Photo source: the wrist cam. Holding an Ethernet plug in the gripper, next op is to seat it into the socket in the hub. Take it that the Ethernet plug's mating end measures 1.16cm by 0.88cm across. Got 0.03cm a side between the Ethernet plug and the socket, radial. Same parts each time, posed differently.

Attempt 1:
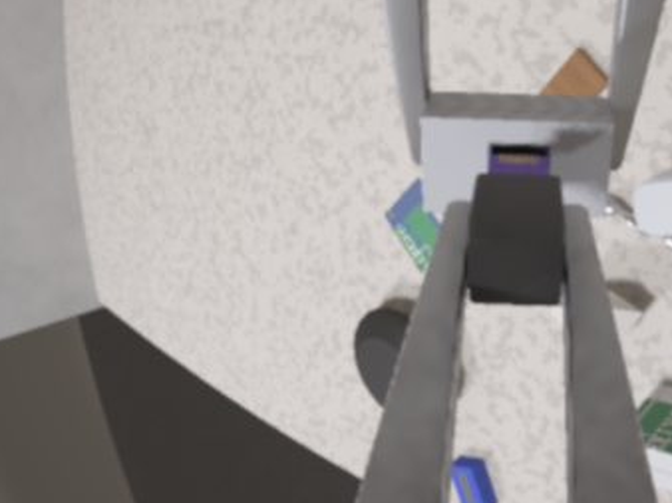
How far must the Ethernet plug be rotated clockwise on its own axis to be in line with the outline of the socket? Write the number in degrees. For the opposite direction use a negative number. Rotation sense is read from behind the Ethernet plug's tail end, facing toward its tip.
0

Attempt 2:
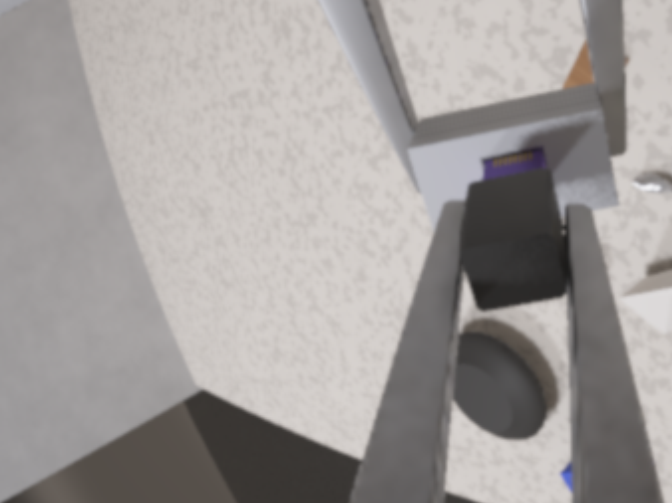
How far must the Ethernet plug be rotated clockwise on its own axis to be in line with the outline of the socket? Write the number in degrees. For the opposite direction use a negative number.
0

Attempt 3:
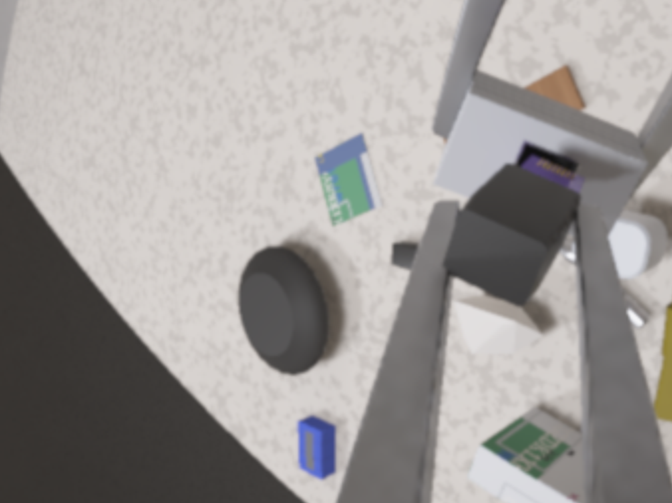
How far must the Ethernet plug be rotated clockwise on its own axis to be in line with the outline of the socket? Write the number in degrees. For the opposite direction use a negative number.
+4

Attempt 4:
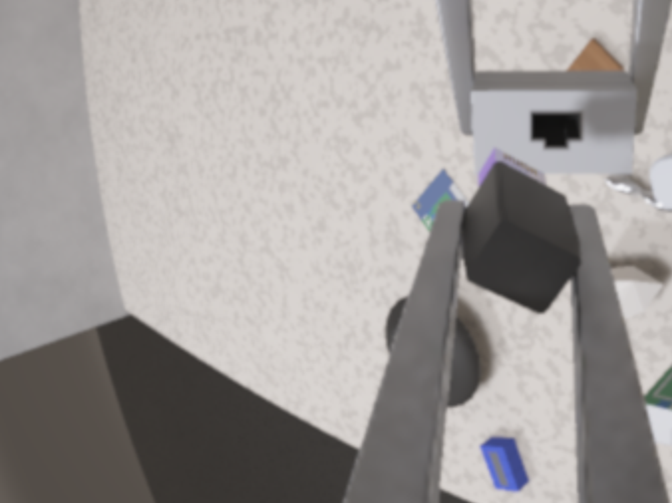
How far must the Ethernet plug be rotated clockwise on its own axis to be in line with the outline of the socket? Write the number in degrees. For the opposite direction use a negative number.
-31

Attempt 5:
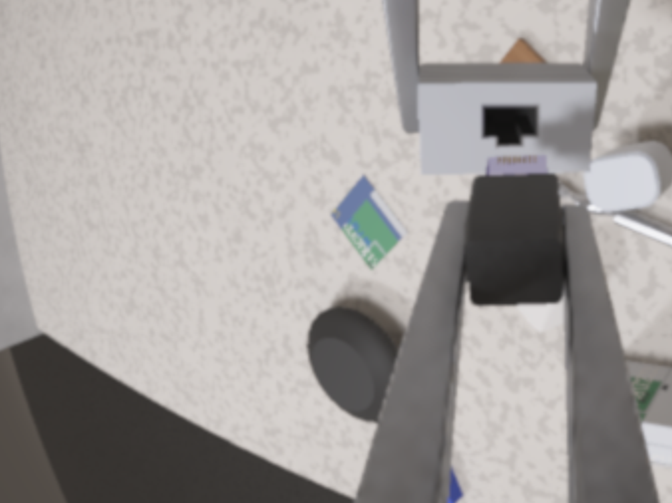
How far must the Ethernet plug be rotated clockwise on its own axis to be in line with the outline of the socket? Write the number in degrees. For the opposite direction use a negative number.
+5

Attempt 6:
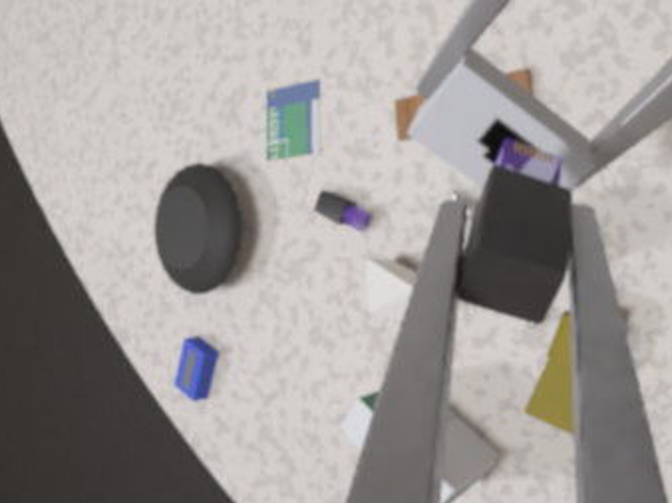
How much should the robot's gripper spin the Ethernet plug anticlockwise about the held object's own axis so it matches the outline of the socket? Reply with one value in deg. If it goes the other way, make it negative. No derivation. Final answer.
-20

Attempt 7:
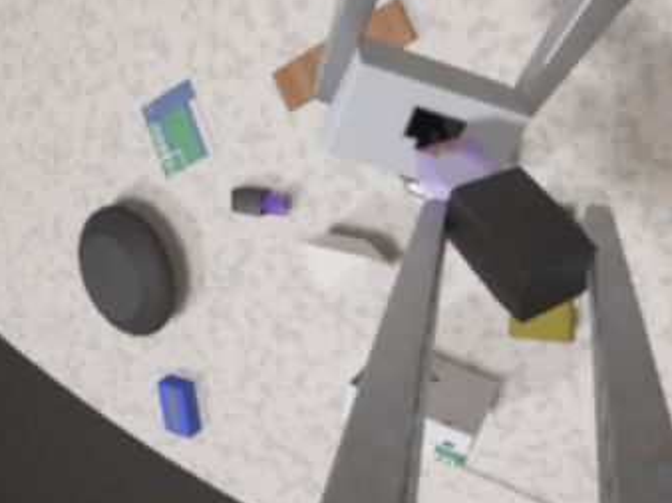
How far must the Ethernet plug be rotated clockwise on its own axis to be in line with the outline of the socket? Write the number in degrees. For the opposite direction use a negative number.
+24

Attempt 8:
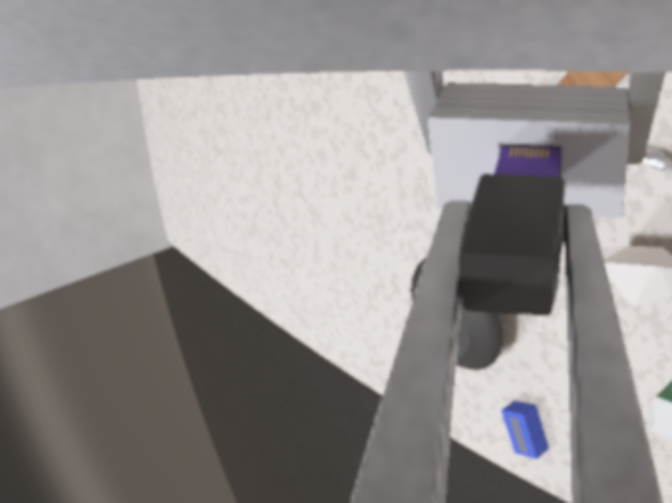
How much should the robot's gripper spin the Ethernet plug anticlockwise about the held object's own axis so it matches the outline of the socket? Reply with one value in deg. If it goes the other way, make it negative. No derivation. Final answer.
0
